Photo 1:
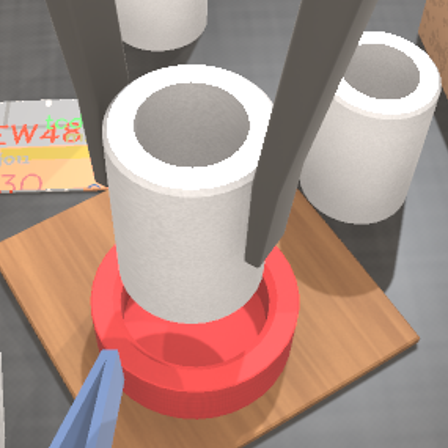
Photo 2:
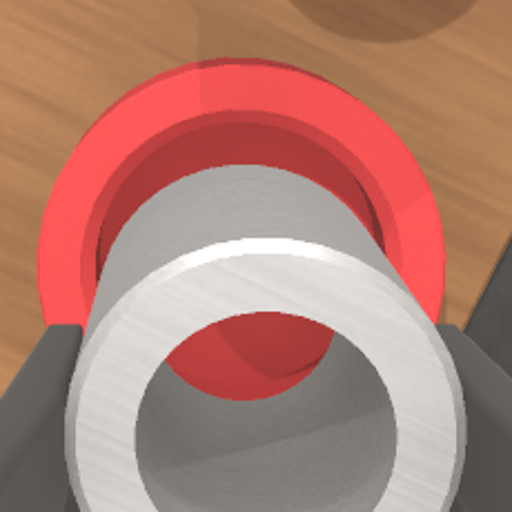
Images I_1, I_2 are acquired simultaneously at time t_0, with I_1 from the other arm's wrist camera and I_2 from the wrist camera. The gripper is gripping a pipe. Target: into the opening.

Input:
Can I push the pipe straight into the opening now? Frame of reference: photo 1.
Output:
Yes. It's lined up and straight, so guide it straight in.
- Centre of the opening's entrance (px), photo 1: (194, 295)
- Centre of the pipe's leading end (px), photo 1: (191, 260)
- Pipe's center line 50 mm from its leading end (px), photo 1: (191, 127)
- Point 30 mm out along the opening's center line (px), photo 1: (195, 232)
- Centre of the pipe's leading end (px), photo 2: (243, 309)
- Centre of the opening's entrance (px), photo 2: (241, 270)
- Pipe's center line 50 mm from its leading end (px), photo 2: (265, 435)
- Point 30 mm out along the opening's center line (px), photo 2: (251, 321)
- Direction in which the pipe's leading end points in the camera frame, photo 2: [0.00, -0.12, 0.99]
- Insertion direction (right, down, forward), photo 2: [0.00, -0.13, 0.99]
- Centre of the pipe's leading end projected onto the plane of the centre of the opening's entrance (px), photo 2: (237, 277)
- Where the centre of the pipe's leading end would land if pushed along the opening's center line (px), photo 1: (191, 297)
